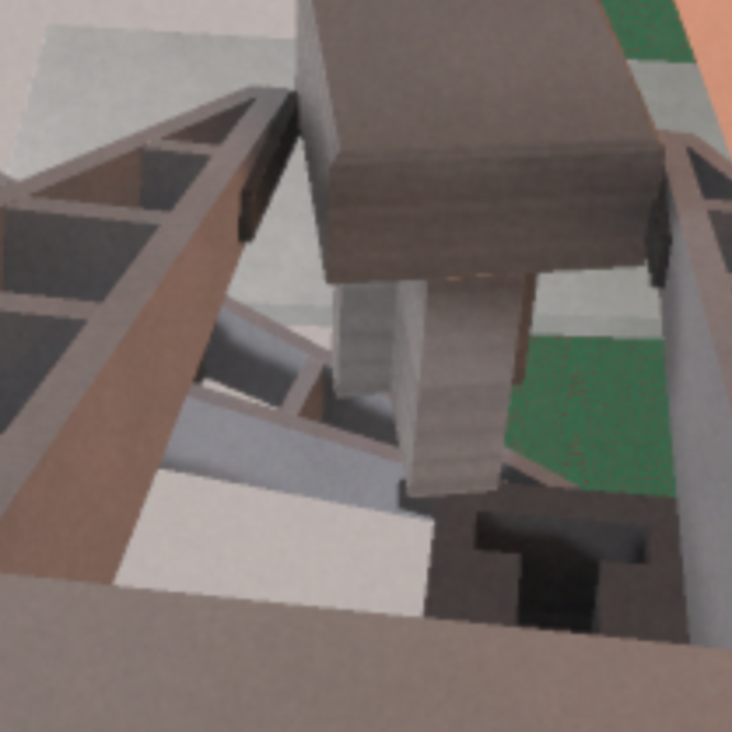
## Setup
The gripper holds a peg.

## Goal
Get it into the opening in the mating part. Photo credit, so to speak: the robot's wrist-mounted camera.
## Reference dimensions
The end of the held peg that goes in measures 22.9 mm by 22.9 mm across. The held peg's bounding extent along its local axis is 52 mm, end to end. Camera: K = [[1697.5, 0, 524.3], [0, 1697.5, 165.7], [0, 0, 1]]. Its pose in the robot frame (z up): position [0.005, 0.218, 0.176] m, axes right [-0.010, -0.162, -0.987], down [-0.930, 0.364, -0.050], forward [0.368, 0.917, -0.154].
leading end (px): (437, 421)
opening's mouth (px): (559, 586)
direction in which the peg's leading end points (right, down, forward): [-0.10, 0.80, 0.60]
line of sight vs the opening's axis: 40°
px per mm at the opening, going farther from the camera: 6.1
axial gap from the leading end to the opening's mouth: 29.8 mm
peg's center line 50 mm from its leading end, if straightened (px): (456, 67)
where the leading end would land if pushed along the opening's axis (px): (429, 586)
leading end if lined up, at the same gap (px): (579, 422)
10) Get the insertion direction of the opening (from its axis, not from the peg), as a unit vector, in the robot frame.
[-0.53, 0.85, -0.06]
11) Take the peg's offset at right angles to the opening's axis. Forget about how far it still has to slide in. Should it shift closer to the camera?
No
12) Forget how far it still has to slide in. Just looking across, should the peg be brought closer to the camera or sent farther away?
farther away
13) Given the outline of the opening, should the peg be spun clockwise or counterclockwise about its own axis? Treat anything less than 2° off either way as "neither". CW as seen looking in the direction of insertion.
clockwise
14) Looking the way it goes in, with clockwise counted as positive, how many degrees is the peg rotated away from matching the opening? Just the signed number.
-14
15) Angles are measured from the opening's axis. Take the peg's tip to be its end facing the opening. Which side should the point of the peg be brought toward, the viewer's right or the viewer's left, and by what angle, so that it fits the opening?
The viewer's right, 2°
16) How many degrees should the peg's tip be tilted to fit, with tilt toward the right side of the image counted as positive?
2°
